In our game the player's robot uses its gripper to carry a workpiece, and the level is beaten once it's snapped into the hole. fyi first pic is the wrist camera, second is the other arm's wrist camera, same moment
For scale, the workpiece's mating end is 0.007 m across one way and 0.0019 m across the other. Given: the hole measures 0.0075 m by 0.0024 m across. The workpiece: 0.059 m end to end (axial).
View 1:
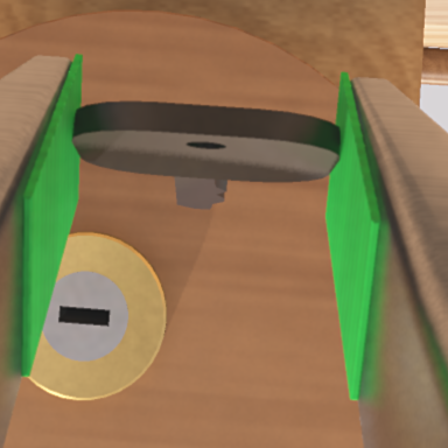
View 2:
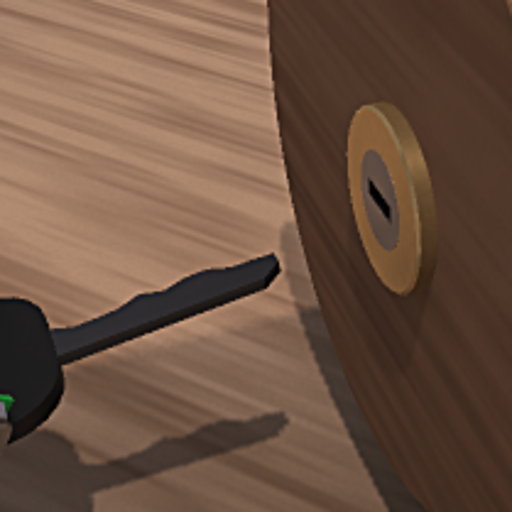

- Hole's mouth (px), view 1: (84, 316)
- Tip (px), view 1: (202, 202)
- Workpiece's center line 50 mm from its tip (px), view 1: (206, 138)
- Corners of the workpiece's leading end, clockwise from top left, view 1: (195, 195), (210, 196), (209, 209), (194, 208)
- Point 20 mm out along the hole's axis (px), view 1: (69, 338)
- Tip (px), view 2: (277, 262)
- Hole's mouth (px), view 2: (379, 200)
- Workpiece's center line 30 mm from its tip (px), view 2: (71, 339)
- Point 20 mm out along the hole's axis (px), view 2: (226, 231)
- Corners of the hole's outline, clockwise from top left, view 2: (369, 176), (391, 208), (390, 224), (368, 192)
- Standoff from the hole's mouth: 8.7 mm
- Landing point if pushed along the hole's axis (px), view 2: (336, 249)
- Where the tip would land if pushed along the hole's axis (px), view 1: (202, 199)
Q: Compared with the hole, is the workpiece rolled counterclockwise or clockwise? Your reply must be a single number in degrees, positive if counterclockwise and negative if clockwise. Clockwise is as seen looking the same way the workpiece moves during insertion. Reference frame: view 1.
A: +0.7
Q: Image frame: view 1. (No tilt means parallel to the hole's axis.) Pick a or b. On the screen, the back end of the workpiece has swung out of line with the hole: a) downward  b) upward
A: b
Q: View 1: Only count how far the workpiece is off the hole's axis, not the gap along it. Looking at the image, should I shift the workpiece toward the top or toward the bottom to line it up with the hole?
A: Shift it toward the bottom of the image.
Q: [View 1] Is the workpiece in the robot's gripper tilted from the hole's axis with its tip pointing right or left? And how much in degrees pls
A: Left, 0.4°
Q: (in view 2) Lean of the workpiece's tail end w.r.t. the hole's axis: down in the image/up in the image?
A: Down
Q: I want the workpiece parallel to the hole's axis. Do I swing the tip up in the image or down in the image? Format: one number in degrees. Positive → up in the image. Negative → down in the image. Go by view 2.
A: -8.5
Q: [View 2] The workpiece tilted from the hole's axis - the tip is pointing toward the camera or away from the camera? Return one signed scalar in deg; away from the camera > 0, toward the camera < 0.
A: -5.8
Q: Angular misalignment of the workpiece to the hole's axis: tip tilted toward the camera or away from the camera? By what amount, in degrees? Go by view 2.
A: Toward, 5.8°
